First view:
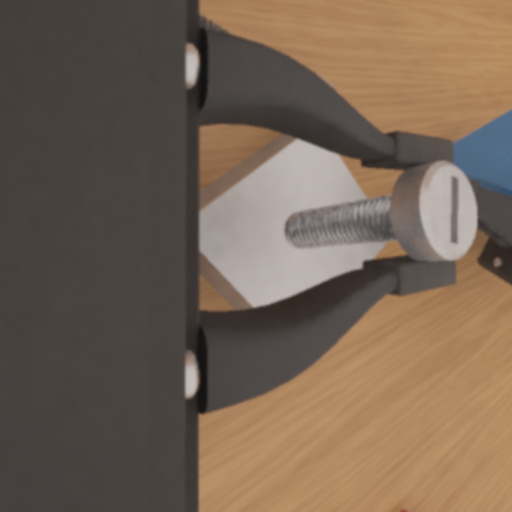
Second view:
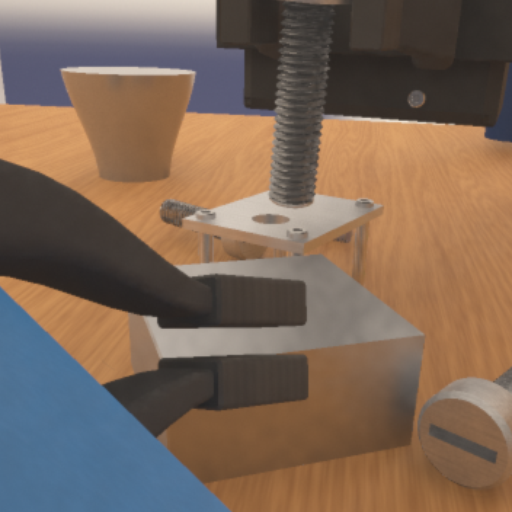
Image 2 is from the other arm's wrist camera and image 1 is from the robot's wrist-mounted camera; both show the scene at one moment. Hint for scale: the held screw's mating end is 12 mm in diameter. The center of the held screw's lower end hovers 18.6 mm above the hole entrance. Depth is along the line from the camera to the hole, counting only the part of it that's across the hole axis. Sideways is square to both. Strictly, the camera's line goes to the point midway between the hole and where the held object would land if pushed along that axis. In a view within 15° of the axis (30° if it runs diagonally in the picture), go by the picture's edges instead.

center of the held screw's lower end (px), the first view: (299, 230)
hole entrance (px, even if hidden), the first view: (99, 322)
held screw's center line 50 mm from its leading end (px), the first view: (430, 212)
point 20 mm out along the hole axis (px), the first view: (114, 337)
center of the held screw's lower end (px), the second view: (291, 199)
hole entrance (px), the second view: (270, 219)
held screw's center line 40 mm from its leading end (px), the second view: (306, 31)
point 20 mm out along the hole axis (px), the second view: (272, 158)
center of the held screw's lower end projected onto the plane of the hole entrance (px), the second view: (288, 268)
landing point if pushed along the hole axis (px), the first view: (272, 228)
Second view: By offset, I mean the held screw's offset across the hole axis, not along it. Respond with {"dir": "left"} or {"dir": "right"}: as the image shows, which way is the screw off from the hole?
{"dir": "right"}
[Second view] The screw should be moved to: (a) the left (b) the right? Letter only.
a
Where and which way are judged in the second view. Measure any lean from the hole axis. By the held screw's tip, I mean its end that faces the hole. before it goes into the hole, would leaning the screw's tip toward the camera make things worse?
no
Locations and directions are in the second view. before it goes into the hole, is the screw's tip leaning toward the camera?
no
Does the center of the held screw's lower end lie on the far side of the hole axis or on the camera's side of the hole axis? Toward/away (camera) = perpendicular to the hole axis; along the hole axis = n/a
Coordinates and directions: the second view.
camera's side
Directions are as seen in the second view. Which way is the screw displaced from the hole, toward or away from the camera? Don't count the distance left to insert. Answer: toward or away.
toward
